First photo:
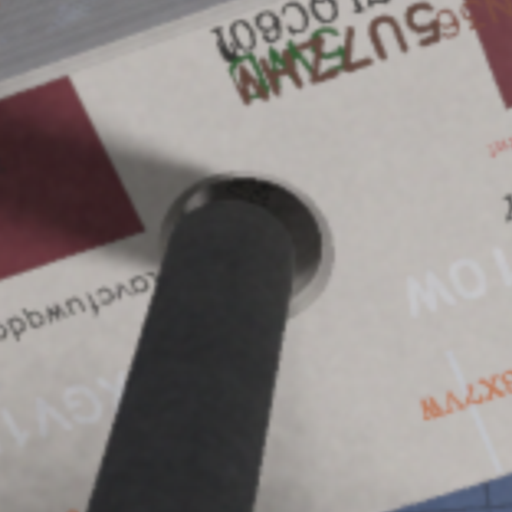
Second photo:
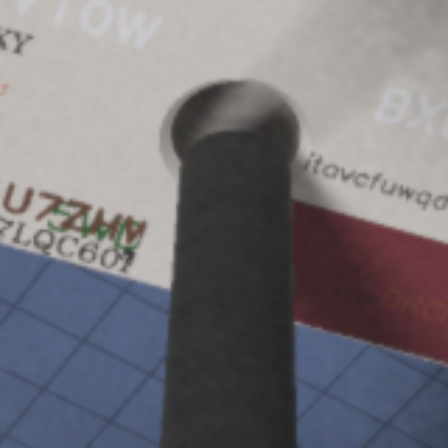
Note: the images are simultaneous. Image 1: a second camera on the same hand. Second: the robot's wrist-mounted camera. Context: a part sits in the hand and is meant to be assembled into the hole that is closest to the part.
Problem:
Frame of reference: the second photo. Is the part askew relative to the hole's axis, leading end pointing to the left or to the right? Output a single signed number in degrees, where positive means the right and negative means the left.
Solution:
0

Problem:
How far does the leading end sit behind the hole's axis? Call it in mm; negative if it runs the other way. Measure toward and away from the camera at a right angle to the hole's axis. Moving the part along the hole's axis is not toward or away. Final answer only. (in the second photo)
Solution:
+1

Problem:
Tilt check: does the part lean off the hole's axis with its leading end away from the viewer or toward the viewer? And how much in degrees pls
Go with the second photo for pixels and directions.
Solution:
0°

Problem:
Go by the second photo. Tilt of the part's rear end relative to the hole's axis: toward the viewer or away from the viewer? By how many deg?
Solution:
0°

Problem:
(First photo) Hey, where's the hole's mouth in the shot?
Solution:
x=246, y=250

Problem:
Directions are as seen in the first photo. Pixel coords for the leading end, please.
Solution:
x=231, y=258

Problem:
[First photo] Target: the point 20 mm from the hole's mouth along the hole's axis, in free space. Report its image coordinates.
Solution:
x=218, y=378

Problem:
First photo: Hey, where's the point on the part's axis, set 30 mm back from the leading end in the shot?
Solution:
x=181, y=470

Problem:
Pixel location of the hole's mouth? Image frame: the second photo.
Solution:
x=235, y=142

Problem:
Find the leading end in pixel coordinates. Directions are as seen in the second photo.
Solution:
x=235, y=175

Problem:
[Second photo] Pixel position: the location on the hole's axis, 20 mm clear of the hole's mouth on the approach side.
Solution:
x=232, y=287

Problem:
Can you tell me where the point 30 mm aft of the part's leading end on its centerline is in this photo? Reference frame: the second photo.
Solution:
x=229, y=418

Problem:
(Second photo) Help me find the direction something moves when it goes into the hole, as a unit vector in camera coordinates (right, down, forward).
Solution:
[0.02, -0.55, 0.84]

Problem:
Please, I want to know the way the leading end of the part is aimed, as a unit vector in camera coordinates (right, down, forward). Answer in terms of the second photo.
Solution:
[0.02, -0.55, 0.84]

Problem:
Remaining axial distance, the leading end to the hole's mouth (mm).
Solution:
3 mm

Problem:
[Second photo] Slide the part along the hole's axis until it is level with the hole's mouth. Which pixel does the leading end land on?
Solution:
x=235, y=153

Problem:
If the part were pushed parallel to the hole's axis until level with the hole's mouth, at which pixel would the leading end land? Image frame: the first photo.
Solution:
x=236, y=239

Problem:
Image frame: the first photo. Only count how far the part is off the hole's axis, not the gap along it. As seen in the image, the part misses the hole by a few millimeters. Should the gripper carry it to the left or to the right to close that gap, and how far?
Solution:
To the right, 1 mm
